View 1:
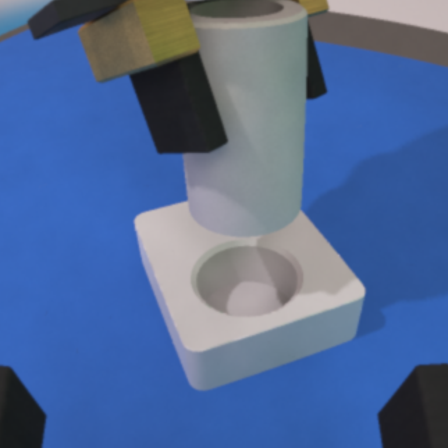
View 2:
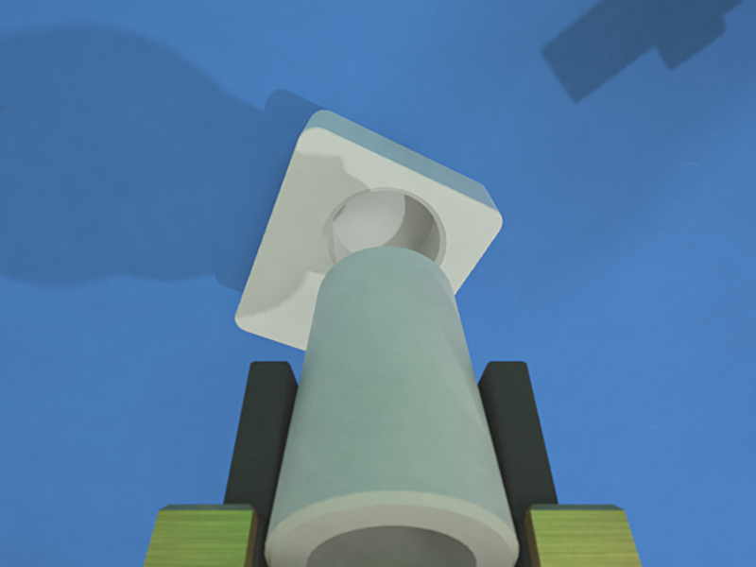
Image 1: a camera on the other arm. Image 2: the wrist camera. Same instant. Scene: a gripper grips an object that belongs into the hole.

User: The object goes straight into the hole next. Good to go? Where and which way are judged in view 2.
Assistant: Yes. It's lined up and straight, so guide it straight in.
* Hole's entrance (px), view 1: x=246, y=275
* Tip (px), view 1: x=244, y=201
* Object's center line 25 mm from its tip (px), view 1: x=242, y=137
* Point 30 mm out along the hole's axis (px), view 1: x=245, y=213
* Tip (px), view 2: x=385, y=306
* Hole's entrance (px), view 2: x=383, y=247
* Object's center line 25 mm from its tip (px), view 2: x=386, y=369
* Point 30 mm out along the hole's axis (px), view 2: x=384, y=296
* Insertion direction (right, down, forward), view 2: [0.00, -0.55, 0.83]
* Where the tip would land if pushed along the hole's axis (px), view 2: x=384, y=247
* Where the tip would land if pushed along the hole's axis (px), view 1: x=246, y=275
